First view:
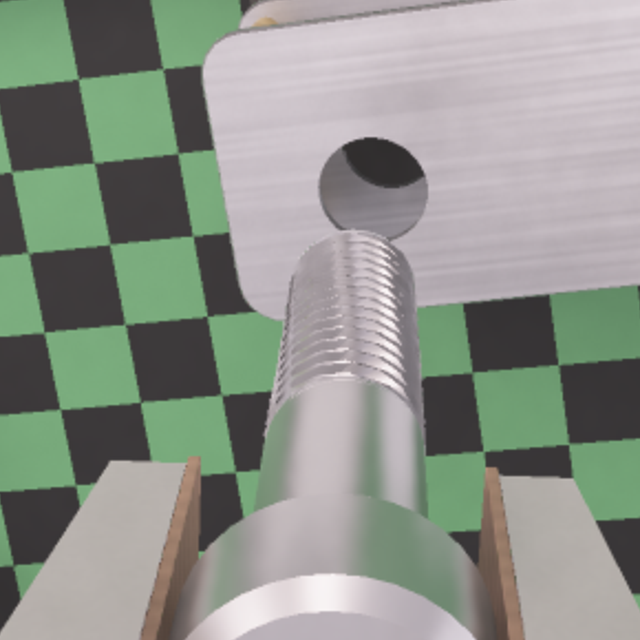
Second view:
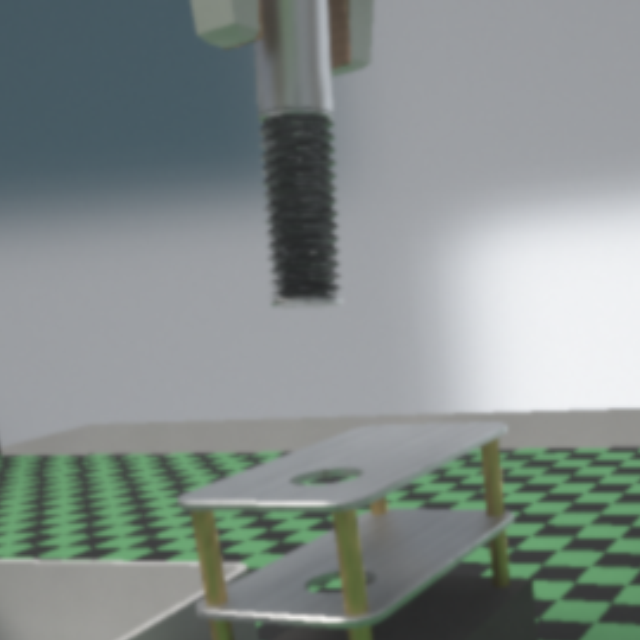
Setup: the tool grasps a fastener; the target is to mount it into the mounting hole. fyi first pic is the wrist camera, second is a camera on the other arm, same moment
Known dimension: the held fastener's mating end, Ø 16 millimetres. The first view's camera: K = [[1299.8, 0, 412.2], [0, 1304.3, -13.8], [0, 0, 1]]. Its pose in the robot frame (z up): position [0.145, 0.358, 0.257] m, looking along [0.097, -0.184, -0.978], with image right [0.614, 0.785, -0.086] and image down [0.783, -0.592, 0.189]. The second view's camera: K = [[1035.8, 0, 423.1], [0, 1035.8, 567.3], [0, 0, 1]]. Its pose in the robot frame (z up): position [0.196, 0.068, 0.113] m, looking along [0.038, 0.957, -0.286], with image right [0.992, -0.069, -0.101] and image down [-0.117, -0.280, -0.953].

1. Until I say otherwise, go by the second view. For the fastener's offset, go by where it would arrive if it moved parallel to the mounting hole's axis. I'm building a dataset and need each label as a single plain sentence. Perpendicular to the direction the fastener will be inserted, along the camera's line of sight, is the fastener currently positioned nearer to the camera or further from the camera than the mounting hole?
It is positioned further from the camera.
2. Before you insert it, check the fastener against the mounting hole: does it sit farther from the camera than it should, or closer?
Farther
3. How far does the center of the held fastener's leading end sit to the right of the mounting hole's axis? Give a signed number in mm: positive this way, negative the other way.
+0.5
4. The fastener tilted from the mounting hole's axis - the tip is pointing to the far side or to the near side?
Near side
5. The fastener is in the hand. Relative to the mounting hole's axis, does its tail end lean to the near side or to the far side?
Far side
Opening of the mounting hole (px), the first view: [373, 190]
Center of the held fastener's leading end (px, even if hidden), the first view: [352, 286]
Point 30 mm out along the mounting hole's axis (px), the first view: [346, 269]
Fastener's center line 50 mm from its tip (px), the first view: [340, 526]
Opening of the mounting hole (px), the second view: [326, 476]
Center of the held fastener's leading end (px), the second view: [306, 305]
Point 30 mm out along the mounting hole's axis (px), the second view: [309, 340]
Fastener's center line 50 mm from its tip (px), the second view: [292, 56]
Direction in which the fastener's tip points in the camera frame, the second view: [0.04, 0.98, 0.20]
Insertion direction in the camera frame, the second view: [0.10, 0.95, 0.29]
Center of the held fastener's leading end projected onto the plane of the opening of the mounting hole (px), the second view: [328, 474]
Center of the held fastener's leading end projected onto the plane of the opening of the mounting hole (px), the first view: [384, 185]
